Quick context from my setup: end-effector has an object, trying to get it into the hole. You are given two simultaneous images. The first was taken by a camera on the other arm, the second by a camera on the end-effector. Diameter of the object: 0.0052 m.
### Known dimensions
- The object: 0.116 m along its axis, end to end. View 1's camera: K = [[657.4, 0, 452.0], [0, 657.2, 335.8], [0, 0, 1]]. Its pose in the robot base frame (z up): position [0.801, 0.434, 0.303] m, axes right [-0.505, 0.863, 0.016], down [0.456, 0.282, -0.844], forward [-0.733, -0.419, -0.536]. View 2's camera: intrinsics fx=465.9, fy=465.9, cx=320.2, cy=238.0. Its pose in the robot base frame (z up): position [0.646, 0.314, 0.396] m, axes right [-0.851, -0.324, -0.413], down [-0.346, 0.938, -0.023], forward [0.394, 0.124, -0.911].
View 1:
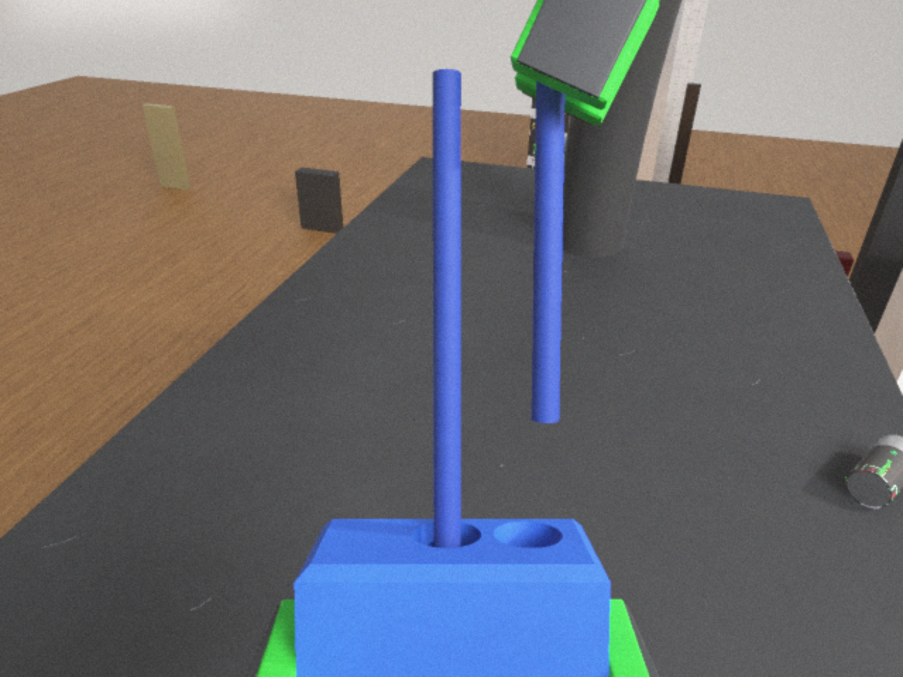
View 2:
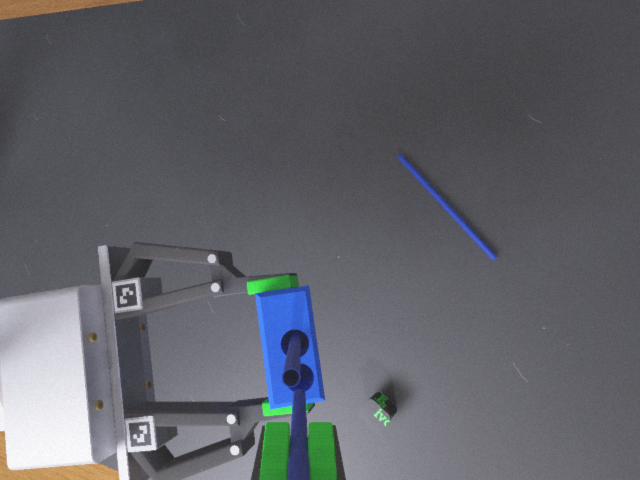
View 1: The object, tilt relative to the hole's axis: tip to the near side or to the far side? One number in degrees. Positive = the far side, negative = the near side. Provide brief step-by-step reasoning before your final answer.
If it were straight, the object would be seen about 78° from end-on
It's seen about 78° from end-on
Its tail end leans 78 - 78 = 0°
Final answer: 0
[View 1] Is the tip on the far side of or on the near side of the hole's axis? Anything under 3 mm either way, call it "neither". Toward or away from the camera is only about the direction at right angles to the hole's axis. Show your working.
Tip at (545, 419), hole at (527, 534)
Gap along the axis ≈ 22.6 mm
Pushed straight in, it lands at (543, 535)
Its miss has a component of 0.2 px to the near side
Scale that way ≈ 2.0 px/mm
Offset = 0.2 / 2.0 = 0.1 mm
Final answer: neither
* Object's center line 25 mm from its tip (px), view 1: (547, 287)
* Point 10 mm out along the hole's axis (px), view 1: (528, 483)
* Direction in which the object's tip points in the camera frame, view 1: [0.00, 1.00, 0.09]
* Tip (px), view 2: (299, 395)
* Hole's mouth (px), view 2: (299, 378)
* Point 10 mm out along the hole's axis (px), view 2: (299, 382)
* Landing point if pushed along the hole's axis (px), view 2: (299, 384)
